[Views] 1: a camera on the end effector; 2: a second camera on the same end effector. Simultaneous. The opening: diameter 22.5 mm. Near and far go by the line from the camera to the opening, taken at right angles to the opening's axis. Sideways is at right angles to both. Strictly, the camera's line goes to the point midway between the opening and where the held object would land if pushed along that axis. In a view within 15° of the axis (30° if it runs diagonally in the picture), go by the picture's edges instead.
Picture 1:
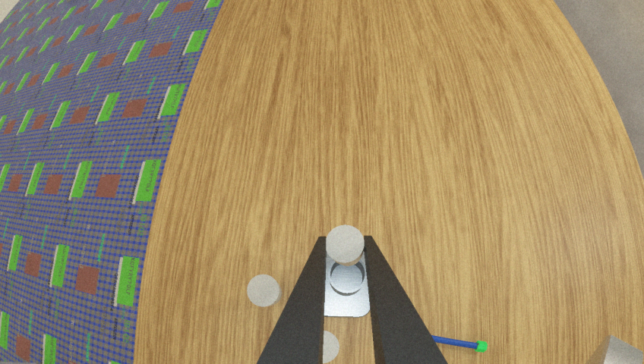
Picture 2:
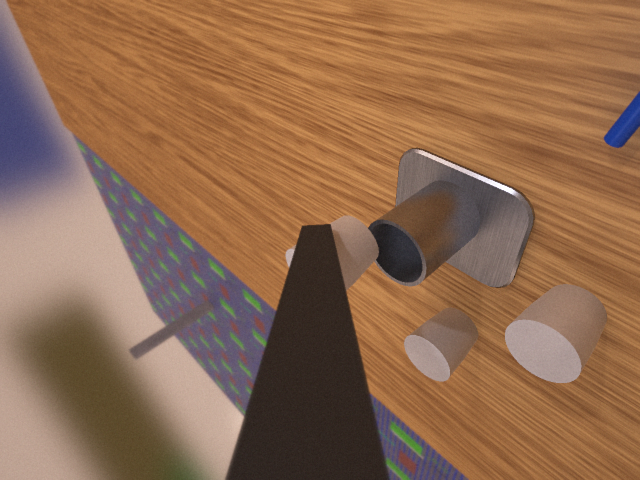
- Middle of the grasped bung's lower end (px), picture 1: (348, 252)
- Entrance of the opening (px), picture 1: (347, 273)
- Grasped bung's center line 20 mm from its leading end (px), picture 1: (345, 244)
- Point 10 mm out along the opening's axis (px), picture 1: (348, 271)
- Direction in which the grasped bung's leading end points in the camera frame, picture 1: [0.16, 0.42, 0.89]
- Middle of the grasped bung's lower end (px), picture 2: (358, 238)
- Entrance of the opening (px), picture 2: (394, 253)
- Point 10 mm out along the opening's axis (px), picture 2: (374, 269)
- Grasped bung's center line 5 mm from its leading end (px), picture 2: (348, 246)
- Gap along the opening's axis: 2.5 mm
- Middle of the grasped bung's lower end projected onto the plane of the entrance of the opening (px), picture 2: (363, 234)
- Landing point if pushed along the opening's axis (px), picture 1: (347, 252)
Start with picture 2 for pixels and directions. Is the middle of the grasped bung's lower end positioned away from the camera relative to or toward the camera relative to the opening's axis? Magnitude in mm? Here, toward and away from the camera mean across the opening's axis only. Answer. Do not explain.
Away, 8.2 mm
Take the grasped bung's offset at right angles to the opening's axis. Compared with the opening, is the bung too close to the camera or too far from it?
Too far
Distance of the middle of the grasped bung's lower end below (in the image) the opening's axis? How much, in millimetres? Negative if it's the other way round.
-11.4
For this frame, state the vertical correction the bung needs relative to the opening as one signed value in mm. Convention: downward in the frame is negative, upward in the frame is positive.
-11.4 mm
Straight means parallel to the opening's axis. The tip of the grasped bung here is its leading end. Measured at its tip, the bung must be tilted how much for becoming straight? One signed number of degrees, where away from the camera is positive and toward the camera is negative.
+5°
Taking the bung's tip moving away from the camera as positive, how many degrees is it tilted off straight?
-5°
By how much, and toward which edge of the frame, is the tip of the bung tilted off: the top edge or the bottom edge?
3° toward the top edge
